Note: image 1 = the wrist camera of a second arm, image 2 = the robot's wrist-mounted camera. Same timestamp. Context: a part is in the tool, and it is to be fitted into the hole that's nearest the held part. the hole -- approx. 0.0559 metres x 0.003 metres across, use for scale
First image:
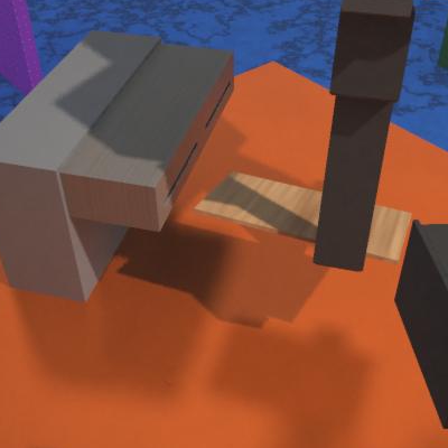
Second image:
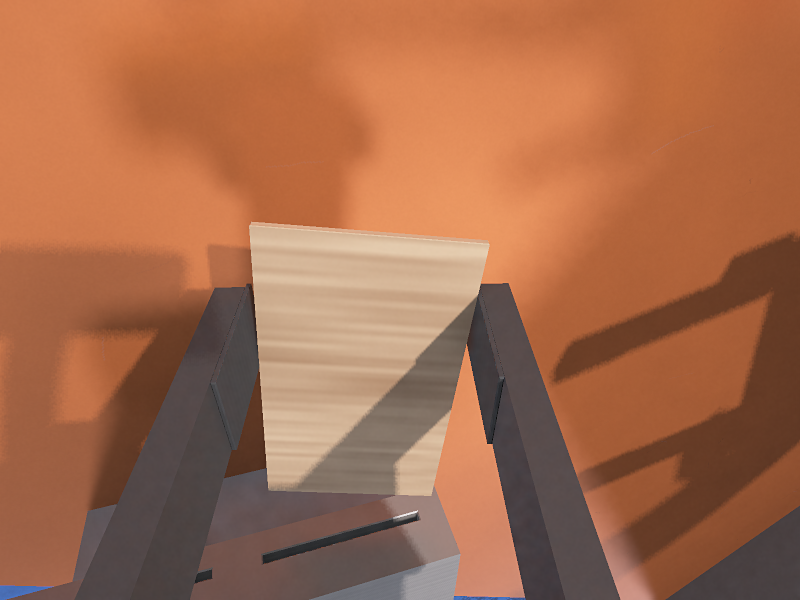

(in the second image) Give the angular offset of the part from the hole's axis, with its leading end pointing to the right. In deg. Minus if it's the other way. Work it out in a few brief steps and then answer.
Leading end at (351, 490)
50 mm back along its center line: (359, 384)
If it were straight, that would be at (341, 389)
The difference has a component of 19.1 px to the right
At about 3.56 px/mm, that's 19.1 / 3.56 = 5.4 mm
Its rear end leans asin(5.4 / 50) = 6° that way, so its leading end points to the left
So: -6
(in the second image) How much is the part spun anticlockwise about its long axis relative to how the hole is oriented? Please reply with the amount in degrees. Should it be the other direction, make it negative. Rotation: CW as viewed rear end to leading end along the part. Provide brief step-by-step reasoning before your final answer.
Across its leading end, its midline runs from (269, 488) to (430, 493)
Matched to the hole, that would run from (268, 506) to (426, 476)
So it's rolled about 15° clockwise
So: -15
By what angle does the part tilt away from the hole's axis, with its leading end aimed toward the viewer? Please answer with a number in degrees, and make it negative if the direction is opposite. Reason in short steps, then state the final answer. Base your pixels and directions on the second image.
If it were straight, the part would be seen about 32° from end-on
It's seen about 34° from end-on
Its rear end leans 34 - 32 = 2° away from the viewer, so its leading end points toward the viewer
So: 2
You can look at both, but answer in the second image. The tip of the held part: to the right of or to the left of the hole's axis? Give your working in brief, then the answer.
Leading end at (351, 490), hole at (343, 536)
Gap along the axis ≈ 18.7 mm
Pushed straight in, it lands at (353, 520)
Its miss has a component of 12.5 px to the right
Scale that way ≈ 2.83 px/mm
Offset = 12.5 / 2.83 = 4.4 mm
So: Right
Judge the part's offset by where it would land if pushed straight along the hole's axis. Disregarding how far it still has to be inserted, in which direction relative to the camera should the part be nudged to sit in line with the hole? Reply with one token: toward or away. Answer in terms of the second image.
toward
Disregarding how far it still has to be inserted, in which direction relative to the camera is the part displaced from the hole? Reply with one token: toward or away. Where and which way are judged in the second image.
away
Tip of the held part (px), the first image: (213, 190)
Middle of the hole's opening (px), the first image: (182, 172)
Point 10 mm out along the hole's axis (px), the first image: (200, 174)
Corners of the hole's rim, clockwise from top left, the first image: (197, 141), (197, 145), (164, 206), (164, 201)
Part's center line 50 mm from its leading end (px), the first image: (307, 213)
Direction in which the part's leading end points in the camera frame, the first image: [-0.93, -0.25, 0.28]
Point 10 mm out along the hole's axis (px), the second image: (341, 521)
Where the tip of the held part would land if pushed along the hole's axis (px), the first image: (179, 185)
